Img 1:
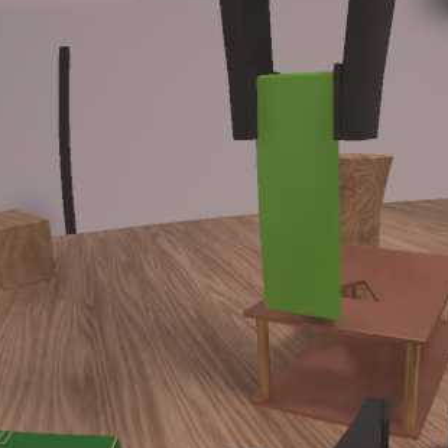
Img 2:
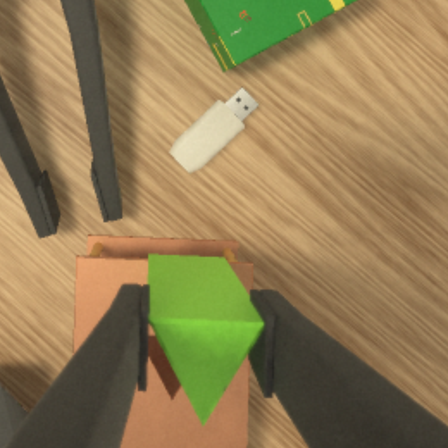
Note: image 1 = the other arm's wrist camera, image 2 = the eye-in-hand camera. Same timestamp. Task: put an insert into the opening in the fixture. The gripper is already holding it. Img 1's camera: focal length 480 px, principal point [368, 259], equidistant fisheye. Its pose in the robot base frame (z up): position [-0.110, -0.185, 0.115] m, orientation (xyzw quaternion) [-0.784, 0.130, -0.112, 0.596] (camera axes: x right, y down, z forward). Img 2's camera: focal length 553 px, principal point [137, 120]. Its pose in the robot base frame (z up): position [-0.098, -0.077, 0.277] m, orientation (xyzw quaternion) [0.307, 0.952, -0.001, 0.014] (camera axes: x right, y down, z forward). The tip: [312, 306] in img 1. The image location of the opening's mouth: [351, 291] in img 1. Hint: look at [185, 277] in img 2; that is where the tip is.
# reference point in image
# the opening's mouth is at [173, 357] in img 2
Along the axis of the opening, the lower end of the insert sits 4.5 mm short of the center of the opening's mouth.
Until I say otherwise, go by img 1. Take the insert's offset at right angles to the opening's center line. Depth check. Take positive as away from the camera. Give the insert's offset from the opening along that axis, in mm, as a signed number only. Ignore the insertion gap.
-31.5
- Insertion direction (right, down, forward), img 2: [0.03, -0.01, 1.00]
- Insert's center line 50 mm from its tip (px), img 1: [307, 177]

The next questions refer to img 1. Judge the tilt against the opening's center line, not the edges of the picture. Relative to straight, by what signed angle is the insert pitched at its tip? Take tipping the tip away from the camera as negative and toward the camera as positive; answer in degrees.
-3°

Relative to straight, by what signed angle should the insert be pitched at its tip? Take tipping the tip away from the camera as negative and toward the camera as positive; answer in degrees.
+3°
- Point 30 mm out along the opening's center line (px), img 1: [352, 225]
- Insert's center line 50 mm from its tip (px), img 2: [194, 313]
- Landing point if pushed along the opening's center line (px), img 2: [184, 274]
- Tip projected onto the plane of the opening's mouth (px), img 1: [312, 317]
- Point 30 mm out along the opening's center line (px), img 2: [176, 393]

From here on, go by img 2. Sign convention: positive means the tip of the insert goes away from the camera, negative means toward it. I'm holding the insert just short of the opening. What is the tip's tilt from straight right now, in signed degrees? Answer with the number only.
3

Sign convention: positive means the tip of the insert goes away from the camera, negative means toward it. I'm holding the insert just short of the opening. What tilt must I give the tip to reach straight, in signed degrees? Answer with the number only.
-3

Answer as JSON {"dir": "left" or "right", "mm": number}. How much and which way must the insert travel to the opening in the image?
{"dir": "left", "mm": 9.3}

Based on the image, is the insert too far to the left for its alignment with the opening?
No
